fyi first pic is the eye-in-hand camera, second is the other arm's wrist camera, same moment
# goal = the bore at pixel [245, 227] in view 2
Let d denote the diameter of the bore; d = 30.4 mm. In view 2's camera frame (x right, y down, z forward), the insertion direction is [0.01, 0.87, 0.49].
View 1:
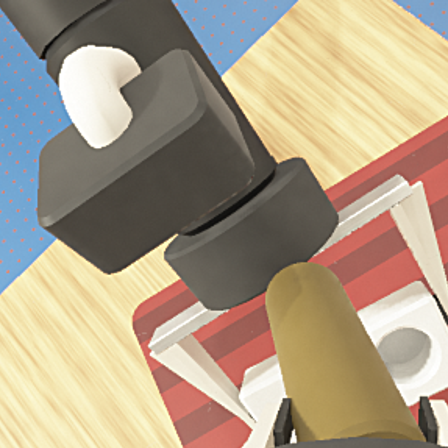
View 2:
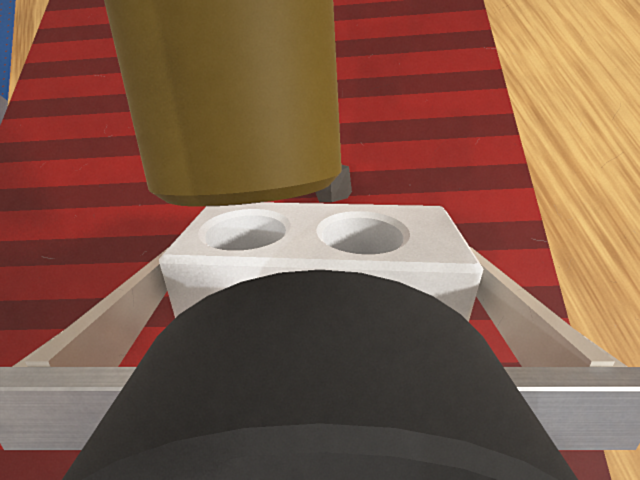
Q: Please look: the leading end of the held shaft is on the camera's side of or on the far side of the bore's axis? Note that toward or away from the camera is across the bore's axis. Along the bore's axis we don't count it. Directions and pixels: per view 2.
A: camera's side
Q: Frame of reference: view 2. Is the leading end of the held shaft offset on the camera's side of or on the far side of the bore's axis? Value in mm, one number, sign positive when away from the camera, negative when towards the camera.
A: -64.7
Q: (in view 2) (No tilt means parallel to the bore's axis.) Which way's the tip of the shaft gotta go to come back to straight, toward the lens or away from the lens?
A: Away
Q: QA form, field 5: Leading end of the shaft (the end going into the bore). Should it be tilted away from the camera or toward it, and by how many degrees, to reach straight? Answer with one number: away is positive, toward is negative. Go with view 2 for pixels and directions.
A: 11°
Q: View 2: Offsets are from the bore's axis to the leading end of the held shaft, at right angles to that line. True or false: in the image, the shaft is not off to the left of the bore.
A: True
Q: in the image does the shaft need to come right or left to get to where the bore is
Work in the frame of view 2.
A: left
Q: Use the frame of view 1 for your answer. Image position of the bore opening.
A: (406, 358)
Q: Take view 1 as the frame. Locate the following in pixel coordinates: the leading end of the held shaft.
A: (304, 297)
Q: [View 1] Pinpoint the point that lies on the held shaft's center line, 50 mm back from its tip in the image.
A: (331, 368)
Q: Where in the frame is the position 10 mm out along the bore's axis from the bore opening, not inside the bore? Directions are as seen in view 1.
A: (410, 367)
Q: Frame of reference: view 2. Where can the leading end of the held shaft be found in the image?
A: (251, 188)
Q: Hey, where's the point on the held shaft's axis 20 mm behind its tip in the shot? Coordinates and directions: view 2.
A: (231, 46)
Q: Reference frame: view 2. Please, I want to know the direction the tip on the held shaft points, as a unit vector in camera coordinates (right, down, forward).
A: [0.07, 0.95, 0.32]
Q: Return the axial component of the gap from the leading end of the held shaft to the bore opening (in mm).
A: 38.7 mm
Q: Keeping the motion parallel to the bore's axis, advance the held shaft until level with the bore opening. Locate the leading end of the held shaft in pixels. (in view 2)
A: (270, 357)
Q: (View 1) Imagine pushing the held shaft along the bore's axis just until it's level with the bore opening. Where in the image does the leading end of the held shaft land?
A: (304, 270)
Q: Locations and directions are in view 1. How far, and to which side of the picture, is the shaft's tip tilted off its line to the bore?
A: 7° to the left
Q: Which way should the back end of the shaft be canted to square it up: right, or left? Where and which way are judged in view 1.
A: It should be canted left.
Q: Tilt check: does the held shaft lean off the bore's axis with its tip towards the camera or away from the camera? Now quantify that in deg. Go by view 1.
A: towards, 9°
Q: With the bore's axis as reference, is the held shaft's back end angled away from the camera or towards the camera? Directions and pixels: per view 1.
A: away
